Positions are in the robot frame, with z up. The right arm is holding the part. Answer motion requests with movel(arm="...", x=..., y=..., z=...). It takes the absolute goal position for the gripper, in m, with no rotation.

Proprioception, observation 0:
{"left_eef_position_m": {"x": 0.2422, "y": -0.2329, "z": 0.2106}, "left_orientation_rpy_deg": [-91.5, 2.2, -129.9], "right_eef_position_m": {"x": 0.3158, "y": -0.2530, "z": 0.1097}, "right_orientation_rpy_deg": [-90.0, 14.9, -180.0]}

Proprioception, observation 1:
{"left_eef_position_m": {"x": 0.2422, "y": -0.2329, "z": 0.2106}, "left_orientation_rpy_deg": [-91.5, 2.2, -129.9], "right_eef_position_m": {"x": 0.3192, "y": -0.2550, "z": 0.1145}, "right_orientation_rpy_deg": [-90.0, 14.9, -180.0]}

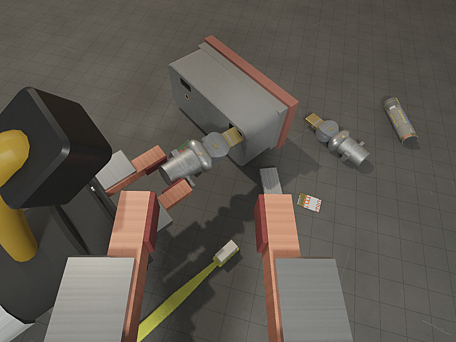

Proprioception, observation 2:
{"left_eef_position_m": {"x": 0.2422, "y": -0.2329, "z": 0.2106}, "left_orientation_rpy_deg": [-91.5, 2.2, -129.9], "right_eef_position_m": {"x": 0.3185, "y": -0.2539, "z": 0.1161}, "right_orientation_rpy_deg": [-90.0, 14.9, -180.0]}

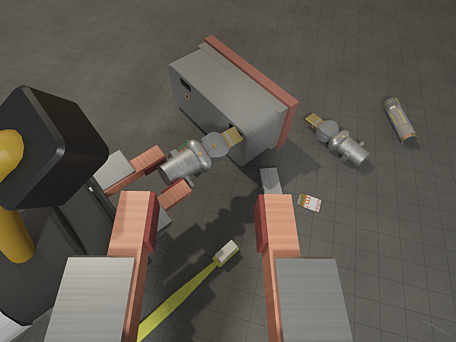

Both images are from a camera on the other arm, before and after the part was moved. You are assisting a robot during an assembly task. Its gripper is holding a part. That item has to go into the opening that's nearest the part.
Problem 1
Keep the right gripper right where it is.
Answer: movel(arm="right", x=0.3185, y=-0.2539, z=0.1161)

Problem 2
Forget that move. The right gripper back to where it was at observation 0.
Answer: movel(arm="right", x=0.3158, y=-0.2530, z=0.1097)
